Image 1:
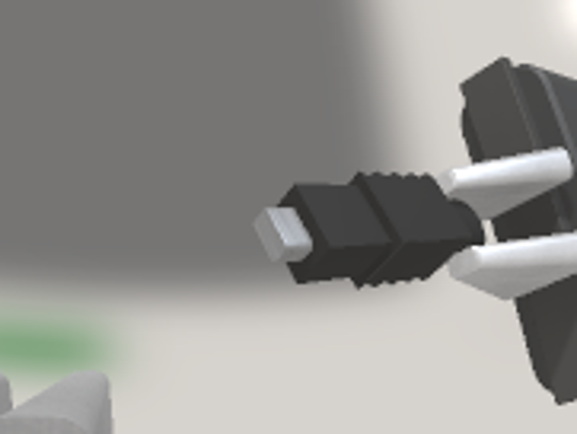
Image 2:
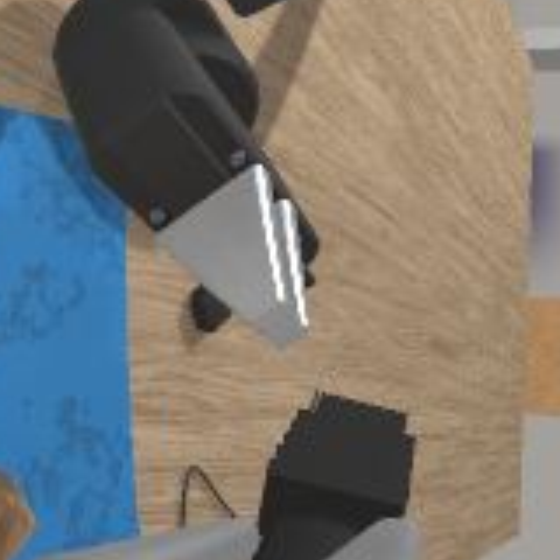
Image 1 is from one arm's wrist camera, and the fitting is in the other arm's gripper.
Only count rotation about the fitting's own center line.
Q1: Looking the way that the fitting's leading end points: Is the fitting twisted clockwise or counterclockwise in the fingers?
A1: clockwise

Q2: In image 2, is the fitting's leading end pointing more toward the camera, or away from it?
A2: away

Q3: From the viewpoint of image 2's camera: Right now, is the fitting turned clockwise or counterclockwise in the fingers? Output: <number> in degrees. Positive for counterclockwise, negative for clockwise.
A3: -17
